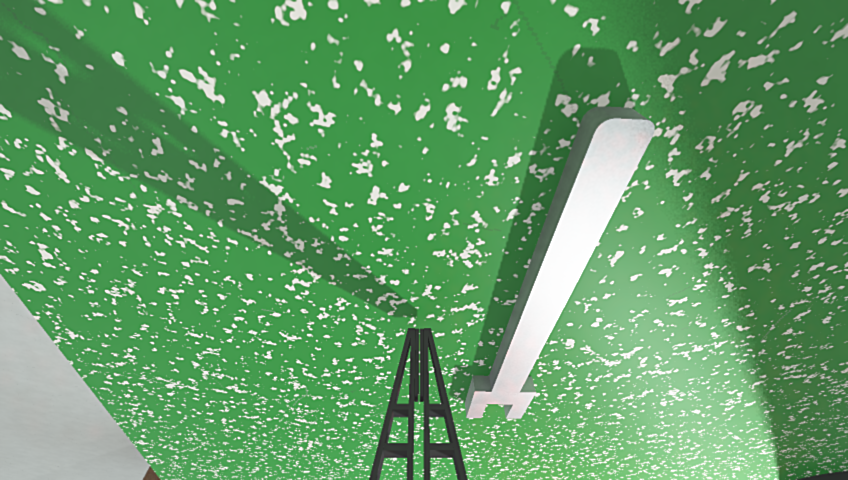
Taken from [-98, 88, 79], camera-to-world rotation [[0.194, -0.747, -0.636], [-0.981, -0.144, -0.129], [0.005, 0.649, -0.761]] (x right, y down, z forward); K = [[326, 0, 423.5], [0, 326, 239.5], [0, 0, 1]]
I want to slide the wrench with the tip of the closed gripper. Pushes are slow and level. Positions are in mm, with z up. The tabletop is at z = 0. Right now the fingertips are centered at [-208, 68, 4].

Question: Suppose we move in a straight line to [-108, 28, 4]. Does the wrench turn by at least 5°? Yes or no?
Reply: Yes

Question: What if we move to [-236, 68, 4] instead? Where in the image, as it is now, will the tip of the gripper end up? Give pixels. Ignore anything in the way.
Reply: [407, 367]

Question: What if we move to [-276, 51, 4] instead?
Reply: [427, 408]
